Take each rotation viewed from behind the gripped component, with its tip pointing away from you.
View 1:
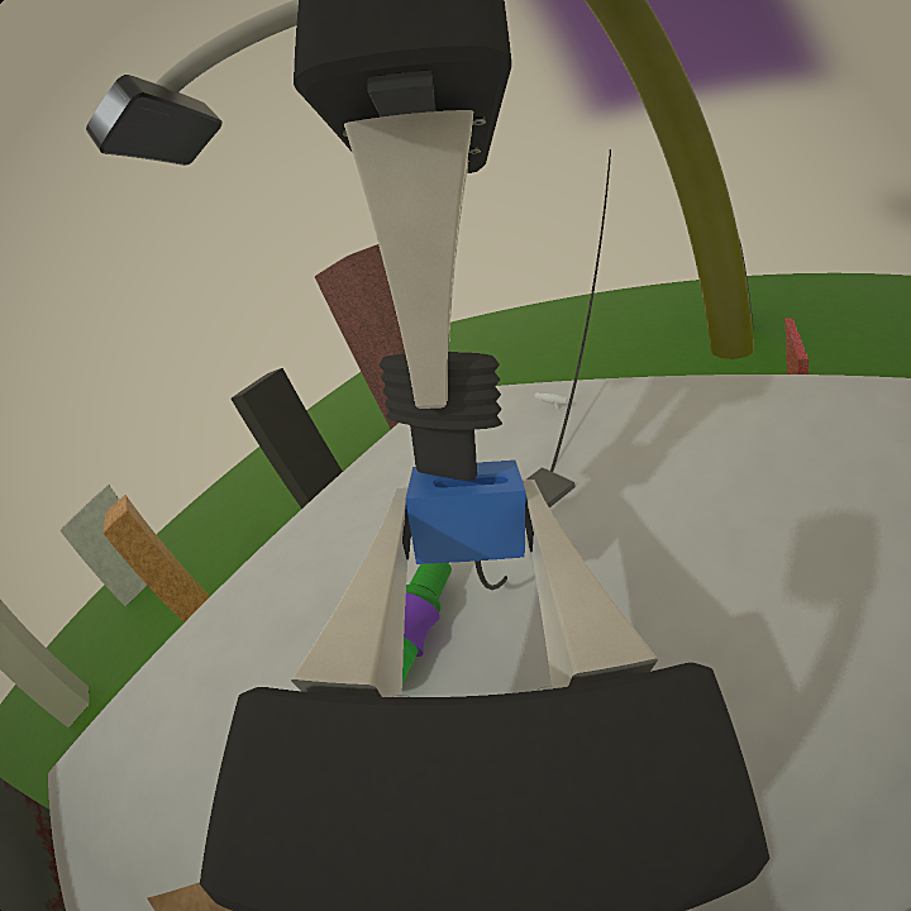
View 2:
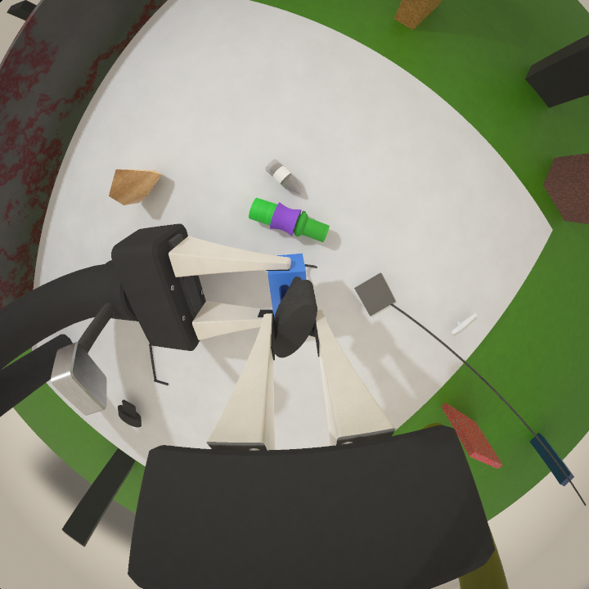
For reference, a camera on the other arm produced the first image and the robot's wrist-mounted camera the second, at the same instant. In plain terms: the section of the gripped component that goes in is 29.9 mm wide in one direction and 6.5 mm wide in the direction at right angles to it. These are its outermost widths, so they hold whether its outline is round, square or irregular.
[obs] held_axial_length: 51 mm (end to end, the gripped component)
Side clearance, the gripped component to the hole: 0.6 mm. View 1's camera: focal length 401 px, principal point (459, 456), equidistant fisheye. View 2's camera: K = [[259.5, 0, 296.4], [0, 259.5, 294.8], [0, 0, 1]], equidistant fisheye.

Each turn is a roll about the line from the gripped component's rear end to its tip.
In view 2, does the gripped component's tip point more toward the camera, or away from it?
Away
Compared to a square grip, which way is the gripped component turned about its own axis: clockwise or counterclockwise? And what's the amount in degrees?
Clockwise, 28°
